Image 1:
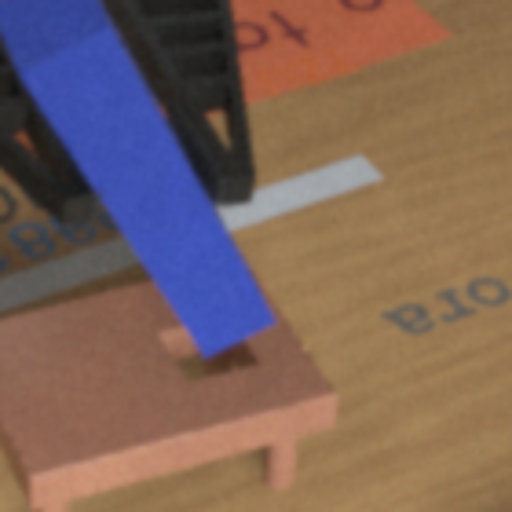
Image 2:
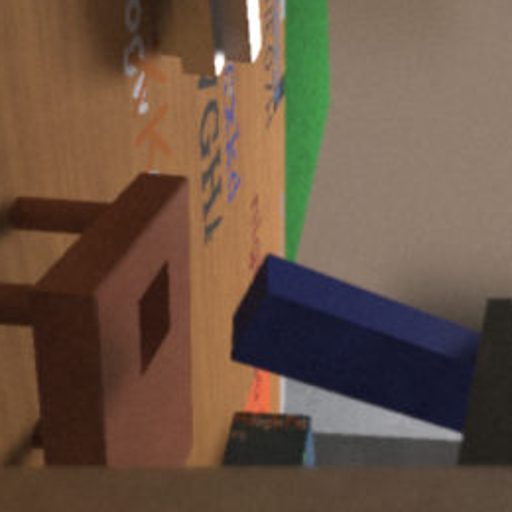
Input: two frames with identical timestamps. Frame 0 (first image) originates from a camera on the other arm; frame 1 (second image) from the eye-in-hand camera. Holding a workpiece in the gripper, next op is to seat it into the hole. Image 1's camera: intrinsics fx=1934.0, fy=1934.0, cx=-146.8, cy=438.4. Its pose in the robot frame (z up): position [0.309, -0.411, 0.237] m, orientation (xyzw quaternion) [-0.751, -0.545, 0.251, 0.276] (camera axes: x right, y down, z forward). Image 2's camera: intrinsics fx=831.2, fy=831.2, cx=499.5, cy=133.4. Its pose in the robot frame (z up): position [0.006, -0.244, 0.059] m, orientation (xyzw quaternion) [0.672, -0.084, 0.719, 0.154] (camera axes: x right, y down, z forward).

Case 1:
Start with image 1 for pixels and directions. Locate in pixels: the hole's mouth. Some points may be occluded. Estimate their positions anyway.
(208,348)

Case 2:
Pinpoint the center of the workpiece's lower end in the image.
(225,309)

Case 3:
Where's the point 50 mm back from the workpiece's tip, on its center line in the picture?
(126,145)

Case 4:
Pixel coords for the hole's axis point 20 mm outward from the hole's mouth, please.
(216,252)

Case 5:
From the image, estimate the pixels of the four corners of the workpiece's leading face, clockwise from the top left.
(177,297), (246,262), (276,322), (205,357)

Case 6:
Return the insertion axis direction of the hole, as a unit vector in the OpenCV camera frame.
[0.08, 0.69, 0.72]

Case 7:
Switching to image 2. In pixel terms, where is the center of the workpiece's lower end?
(249,304)

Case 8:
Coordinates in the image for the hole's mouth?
(155,316)

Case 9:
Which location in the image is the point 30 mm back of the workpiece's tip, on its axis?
(427,366)

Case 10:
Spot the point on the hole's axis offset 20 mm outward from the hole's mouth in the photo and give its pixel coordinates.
(301,325)

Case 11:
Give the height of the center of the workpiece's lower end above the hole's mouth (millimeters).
12 mm

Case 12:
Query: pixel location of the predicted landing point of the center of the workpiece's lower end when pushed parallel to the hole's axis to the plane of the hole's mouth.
(165,298)

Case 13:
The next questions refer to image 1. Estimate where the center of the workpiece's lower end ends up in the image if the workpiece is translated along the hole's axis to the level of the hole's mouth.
(221,365)

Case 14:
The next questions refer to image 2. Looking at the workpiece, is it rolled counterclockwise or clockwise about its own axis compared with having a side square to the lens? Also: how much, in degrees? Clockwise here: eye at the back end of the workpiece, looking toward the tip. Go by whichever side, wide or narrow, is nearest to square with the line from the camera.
Counterclockwise, 28 deg

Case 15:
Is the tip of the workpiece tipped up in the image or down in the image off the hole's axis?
Up

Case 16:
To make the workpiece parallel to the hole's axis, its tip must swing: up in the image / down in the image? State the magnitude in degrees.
Down, 15 deg

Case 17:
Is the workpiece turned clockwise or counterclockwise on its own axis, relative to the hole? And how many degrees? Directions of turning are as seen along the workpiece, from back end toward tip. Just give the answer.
Clockwise, 4 deg

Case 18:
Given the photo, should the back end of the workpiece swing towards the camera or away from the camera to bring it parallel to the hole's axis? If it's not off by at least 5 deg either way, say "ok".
Towards

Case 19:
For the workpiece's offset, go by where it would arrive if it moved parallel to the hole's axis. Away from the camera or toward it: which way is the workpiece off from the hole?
away

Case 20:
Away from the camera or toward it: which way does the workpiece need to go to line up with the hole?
toward
